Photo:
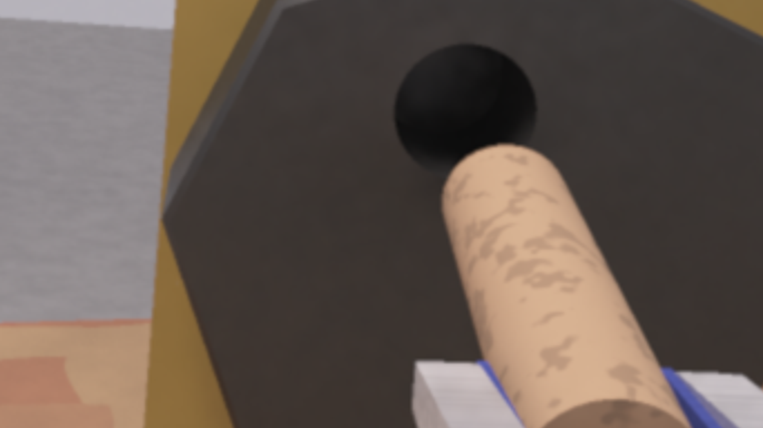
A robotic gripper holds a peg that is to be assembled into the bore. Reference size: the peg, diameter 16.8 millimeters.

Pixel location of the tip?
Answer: (504, 202)
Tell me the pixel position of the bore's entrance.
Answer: (465, 112)
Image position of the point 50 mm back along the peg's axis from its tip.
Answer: (584, 405)
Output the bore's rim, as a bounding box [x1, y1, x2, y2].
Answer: [393, 43, 537, 180]
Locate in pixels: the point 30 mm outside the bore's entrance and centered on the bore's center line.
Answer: (505, 173)
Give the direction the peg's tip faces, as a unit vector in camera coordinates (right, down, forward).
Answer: [0.11, -0.28, 0.95]
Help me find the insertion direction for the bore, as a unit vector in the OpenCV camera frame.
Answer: [0.08, -0.18, 0.98]
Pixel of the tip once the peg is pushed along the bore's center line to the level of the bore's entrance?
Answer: (488, 177)
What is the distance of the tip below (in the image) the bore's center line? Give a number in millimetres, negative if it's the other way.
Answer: +9.8
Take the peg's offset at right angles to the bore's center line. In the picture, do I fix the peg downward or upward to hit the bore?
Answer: Fix it upward in the picture.
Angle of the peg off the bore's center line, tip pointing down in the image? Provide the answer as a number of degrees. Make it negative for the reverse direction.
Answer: -6
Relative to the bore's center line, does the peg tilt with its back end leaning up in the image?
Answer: no
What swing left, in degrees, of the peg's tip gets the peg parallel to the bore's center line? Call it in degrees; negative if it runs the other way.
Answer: +1
